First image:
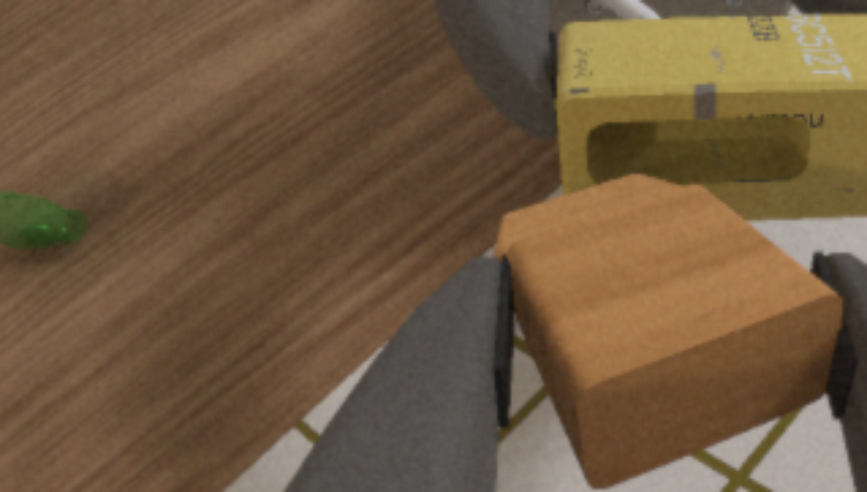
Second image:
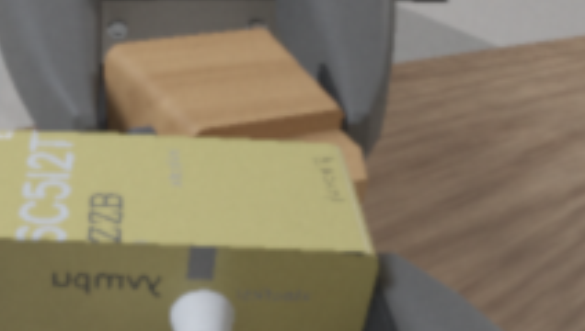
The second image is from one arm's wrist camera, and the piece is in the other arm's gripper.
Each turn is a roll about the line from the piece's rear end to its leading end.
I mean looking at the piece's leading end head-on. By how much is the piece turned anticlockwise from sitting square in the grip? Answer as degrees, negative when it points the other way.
-5

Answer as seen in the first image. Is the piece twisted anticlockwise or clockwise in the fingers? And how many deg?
Anticlockwise, 5°

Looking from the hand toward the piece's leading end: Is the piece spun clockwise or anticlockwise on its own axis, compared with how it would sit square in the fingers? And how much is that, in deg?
Anticlockwise, 5°

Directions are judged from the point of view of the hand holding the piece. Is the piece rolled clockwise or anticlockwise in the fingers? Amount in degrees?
Anticlockwise, 5°
